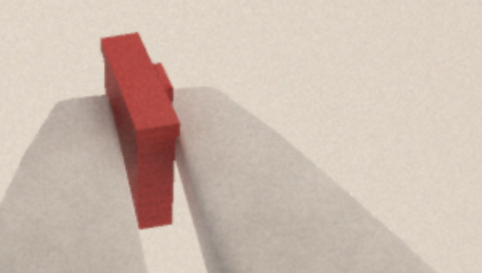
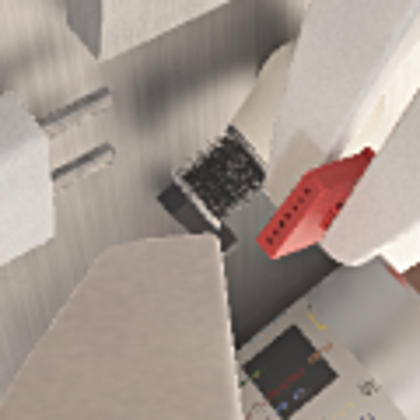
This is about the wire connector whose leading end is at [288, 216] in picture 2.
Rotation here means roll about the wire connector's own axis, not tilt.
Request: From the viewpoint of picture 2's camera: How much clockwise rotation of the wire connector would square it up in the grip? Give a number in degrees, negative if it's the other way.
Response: -6
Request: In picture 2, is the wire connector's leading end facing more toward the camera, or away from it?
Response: toward
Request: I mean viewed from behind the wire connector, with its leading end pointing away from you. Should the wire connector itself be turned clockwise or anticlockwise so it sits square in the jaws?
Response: clockwise
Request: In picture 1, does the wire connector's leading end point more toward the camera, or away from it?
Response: away
